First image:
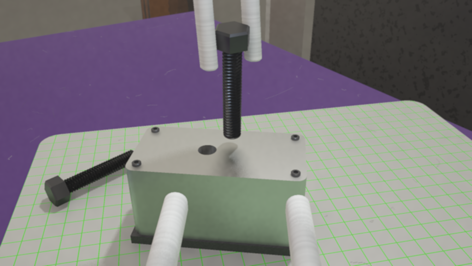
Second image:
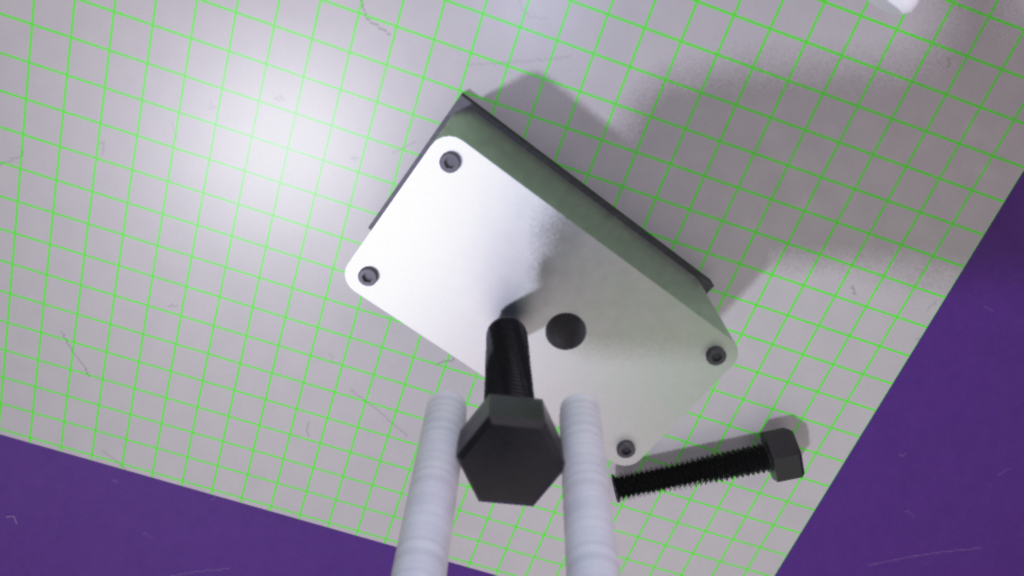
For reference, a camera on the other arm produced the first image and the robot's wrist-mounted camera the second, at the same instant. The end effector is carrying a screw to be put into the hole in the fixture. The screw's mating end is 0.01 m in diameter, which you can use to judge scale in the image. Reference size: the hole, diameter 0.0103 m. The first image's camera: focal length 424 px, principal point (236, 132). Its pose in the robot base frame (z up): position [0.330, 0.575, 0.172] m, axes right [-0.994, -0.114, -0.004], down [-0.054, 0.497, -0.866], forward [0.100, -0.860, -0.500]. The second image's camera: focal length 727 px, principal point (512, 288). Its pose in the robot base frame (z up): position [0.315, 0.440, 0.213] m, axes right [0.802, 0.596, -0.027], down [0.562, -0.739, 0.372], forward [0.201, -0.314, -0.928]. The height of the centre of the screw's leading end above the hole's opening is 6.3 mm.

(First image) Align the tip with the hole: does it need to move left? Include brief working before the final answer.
Tip at (232, 134), hole at (207, 149)
Gap along the axis ≈ 6.3 mm
Pushed straight in, it lands at (232, 144)
Its miss has a component of 25.1 px right
Scale that way ≈ 1.83 px/mm
Offset = 25.1 / 1.83 = 13.7 mm
Final answer: Yes
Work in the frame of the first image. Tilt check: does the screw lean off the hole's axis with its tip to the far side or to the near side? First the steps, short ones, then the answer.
Tip at (232, 134)
50 mm back along its center line: (232, 49)
If it were straight, that would be at (231, 45)
The difference has a component of 3.8 px to the near side
At about 0.68 px/mm, that's 3.8 / 0.68 = 5.6 mm
Its back end leans asin(5.6 / 50) = 6° that way, so its tip points to the far side
Final answer: Far side
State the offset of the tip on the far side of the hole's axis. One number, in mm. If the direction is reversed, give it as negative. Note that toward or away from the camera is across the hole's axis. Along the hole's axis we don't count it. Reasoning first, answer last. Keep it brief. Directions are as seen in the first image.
The first image: tip at (232, 134), hole at (207, 149)
The second image: tip at (506, 334), hole at (565, 331)
Let g be the gap along the axis, d the offset away from the first image's camera, and s the offset to the right in the first image
s ≈ 13.7 mm
In the first image it looks 7.7 mm out along the axis: 0.85 g + 0.53 d - 0.02 s = 7.7
In the second image it looks -14.2 mm across the axis (right is positive): -0.56 d - 0.83 s = -14.2
Solving: g = 6.2 mm, d = 5.1 mm
Final answer: +5.1
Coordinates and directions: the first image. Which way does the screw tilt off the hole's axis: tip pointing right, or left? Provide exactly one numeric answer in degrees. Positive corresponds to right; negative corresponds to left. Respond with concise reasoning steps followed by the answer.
Tip at (232, 134)
50 mm back along its center line: (232, 49)
If it were straight, that would be at (231, 45)
The difference has a component of 0.5 px right
At about 2.08 px/mm, that's 0.5 / 2.08 = 0.2 mm
Its back end leans asin(0.2 / 50) = 0° that way
Final answer: 0
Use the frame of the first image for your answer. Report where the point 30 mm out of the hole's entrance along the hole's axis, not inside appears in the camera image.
(205, 99)
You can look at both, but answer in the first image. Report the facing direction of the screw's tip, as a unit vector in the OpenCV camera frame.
[-0.01, 0.81, 0.59]
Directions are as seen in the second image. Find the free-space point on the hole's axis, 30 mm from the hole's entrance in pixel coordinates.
(571, 392)
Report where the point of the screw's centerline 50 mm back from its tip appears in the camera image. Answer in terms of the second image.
(510, 432)
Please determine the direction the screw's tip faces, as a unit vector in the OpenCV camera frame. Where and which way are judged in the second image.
[-0.02, -0.28, 0.96]
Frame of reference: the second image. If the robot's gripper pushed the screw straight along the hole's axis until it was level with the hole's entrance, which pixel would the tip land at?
(507, 323)
